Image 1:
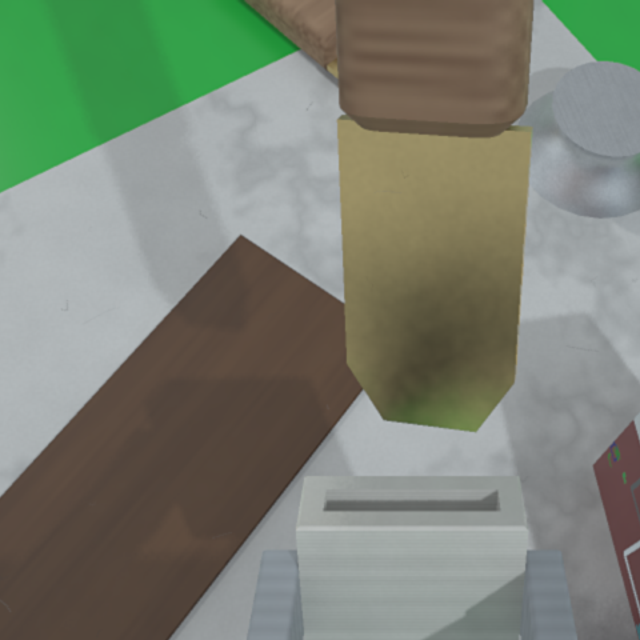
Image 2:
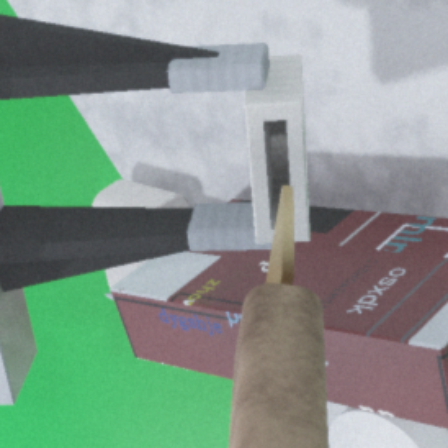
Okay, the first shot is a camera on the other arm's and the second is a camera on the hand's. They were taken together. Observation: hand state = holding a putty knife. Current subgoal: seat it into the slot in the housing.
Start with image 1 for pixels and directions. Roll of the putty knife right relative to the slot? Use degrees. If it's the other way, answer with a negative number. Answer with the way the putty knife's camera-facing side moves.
-12
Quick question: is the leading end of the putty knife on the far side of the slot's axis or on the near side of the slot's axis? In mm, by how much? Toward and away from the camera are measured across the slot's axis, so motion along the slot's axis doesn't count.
0.2 mm to the far side
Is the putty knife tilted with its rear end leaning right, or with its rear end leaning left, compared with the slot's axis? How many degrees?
0 degrees
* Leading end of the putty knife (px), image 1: (430, 424)
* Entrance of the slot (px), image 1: (412, 500)
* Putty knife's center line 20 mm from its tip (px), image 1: (431, 278)
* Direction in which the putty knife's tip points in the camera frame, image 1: [0.00, 0.87, 0.50]
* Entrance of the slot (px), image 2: (278, 176)
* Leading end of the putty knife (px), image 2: (279, 215)
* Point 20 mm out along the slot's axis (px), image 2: (277, 225)
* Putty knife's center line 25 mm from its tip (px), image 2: (278, 286)
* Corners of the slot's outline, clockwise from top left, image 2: (262, 121), (286, 119), (293, 228), (270, 229)
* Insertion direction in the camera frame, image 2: [0.03, -0.59, 0.81]
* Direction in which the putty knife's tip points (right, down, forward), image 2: [0.03, -0.59, 0.81]
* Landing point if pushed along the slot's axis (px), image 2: (279, 187)
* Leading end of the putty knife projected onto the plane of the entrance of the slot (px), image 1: (429, 499)
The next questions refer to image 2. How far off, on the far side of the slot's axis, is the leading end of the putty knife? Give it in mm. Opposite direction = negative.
2.2
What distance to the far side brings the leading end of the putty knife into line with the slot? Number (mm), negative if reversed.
-2.2
